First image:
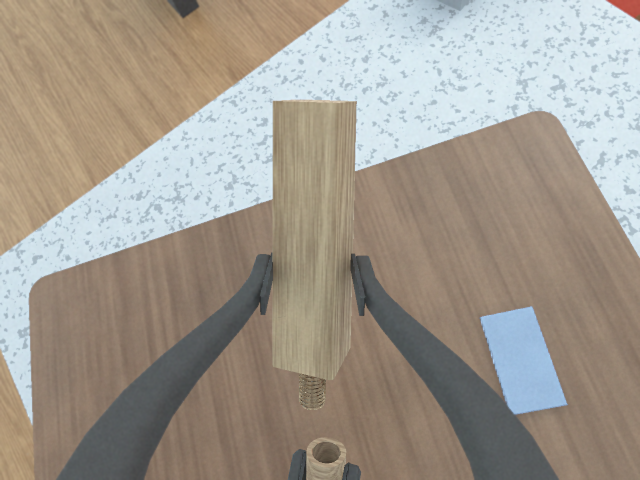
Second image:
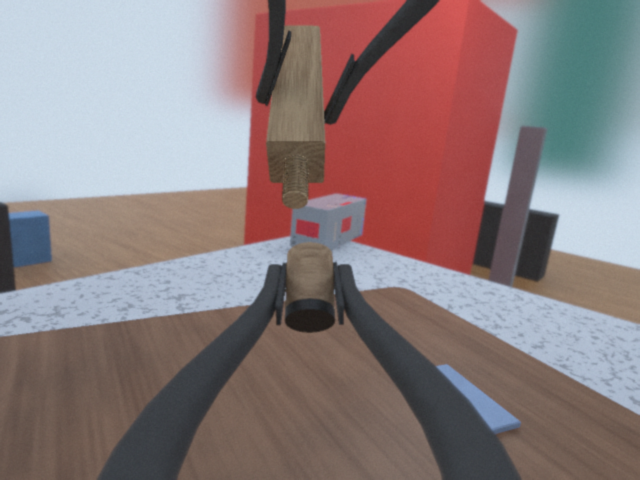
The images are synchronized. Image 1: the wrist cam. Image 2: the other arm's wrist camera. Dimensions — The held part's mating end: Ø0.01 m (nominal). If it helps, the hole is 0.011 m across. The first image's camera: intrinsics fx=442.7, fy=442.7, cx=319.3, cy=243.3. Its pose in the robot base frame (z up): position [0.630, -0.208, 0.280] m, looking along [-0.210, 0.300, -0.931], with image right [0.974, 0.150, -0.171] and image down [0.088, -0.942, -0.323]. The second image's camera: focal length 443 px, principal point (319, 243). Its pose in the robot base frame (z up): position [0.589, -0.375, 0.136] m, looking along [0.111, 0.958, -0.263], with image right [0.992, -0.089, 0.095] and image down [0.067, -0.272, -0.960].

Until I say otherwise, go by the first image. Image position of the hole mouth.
(326, 451)
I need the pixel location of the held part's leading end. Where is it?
(312, 401)
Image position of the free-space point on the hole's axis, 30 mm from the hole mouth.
(328, 386)
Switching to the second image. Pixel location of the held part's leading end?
(295, 200)
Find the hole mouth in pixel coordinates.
(309, 256)
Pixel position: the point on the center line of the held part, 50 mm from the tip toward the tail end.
(297, 114)
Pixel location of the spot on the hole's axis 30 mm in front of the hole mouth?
(309, 192)
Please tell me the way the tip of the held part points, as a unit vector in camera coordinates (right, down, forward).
[0.01, 0.80, -0.59]
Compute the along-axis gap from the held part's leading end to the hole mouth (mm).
23.4 mm
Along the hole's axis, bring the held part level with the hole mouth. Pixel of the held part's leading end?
(293, 252)
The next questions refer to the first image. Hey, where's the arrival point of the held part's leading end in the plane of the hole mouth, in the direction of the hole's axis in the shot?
(311, 451)
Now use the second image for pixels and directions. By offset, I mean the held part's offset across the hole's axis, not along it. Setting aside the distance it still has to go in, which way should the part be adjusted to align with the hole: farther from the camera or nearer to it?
Farther
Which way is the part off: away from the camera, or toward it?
toward
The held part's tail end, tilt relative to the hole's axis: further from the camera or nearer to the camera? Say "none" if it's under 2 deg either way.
none
